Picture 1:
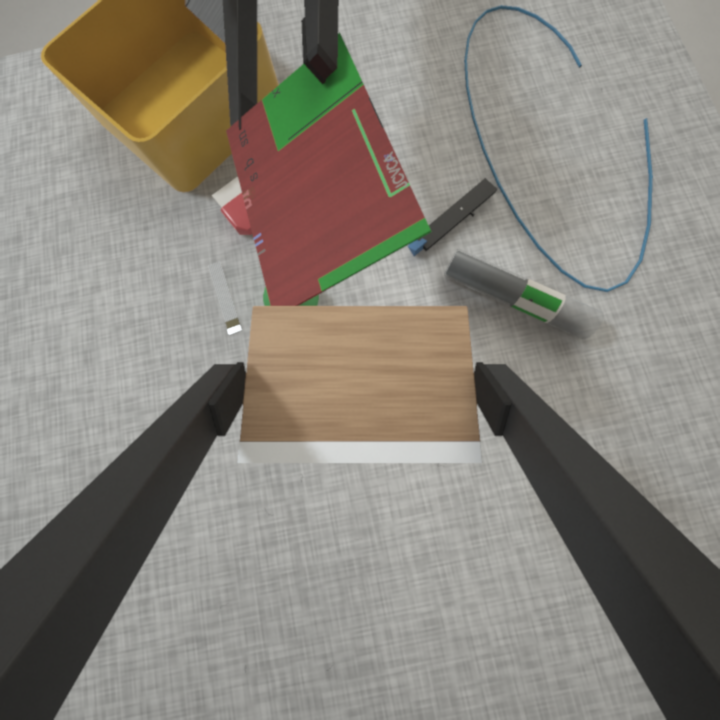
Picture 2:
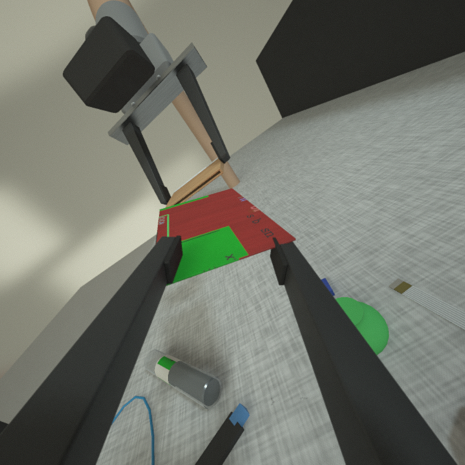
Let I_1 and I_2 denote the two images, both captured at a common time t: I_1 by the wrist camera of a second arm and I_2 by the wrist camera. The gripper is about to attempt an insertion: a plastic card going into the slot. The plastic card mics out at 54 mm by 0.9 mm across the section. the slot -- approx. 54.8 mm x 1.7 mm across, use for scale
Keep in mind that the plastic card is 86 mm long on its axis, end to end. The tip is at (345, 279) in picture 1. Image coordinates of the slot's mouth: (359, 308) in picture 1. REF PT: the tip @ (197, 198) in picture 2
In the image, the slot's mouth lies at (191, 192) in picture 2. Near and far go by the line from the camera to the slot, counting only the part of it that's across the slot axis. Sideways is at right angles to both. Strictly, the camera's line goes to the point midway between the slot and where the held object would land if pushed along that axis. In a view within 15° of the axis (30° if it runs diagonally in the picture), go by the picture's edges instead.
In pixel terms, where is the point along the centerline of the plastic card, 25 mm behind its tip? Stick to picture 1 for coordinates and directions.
(322, 213)
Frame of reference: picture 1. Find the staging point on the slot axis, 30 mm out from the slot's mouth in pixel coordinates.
(359, 216)
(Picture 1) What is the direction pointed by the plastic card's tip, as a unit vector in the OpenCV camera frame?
[0.30, 0.91, -0.28]
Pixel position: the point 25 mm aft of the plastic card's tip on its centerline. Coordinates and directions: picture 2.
(202, 209)
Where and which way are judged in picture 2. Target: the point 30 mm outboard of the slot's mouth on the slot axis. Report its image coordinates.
(184, 211)
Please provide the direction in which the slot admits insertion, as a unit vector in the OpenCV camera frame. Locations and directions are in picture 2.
[-0.01, -0.56, 0.83]
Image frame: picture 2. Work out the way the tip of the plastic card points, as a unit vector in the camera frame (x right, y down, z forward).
[-0.28, -0.41, 0.87]
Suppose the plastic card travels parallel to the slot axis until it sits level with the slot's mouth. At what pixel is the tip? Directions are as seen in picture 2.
(198, 192)
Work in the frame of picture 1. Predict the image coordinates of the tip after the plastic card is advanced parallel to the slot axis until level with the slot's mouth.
(345, 313)
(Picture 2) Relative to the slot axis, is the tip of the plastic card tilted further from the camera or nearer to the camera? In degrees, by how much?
14° further
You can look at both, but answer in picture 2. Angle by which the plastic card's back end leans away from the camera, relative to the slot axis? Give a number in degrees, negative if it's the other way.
-14
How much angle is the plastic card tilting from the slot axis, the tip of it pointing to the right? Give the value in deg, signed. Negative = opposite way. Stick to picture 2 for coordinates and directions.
-11
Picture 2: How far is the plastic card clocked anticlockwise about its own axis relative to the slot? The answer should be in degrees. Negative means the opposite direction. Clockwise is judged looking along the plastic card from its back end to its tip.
-25
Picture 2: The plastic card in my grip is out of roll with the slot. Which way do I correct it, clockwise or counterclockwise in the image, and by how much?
Counterclockwise, by 25°.
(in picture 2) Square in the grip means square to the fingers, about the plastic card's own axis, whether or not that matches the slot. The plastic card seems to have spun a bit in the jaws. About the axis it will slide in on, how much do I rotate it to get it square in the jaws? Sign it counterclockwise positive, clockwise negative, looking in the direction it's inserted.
-14°
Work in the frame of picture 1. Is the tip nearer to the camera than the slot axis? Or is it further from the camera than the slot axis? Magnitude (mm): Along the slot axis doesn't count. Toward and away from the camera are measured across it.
3.4 mm further
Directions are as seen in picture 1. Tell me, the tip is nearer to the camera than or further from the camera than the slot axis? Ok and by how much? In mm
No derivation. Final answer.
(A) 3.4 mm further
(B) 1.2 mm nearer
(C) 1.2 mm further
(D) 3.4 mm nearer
A
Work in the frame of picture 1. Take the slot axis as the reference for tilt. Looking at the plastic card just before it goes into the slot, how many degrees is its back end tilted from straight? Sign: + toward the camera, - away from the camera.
-3°
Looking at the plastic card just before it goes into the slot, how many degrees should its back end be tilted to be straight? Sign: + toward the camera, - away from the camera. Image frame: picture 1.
+3°
